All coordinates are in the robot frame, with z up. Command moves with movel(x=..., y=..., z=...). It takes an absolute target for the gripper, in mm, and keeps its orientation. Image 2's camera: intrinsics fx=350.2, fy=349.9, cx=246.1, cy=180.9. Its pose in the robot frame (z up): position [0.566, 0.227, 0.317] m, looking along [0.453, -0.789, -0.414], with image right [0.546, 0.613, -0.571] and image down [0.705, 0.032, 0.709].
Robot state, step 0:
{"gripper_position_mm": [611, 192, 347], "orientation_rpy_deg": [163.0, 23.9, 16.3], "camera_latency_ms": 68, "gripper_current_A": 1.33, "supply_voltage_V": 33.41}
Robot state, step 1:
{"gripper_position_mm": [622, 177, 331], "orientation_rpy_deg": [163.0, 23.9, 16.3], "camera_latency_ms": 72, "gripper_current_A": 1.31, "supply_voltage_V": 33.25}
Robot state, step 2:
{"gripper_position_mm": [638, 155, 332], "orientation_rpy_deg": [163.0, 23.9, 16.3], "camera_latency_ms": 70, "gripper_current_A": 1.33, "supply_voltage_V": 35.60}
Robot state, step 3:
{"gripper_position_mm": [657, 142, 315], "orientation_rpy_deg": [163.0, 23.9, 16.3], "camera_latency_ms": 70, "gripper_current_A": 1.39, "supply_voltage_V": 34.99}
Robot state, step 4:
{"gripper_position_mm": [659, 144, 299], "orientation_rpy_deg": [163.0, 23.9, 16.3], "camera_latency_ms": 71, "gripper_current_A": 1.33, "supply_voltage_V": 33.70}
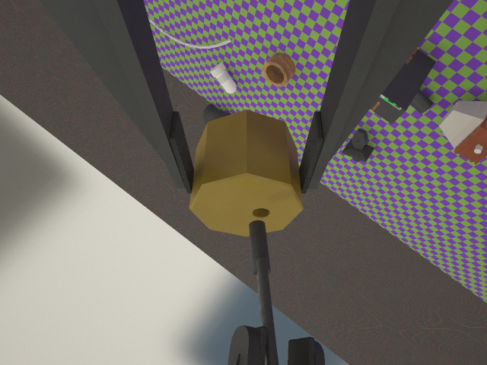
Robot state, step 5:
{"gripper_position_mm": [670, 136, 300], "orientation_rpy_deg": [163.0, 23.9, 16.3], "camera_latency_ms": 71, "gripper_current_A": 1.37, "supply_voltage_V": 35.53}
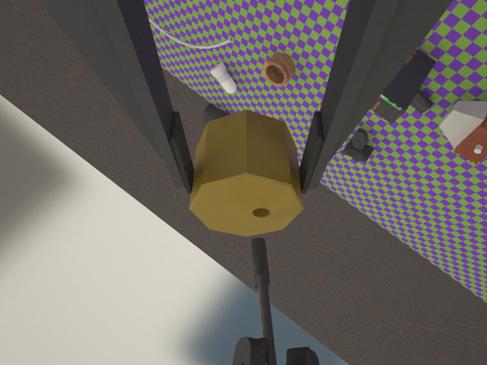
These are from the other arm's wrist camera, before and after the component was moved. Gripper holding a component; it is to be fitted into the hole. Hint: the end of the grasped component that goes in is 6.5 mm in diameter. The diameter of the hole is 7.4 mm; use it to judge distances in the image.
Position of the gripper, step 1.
[622, 177, 331]
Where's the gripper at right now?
[670, 136, 300]
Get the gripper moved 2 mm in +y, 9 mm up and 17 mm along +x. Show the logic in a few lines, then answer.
Now at [670, 136, 300]
Move by [17, 2, 9]
x: 670 + 17 = 687
y: 136 + 2 = 138
z: 300 + 9 = 309
Answer: movel(x=687, y=138, z=309)
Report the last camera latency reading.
71 ms
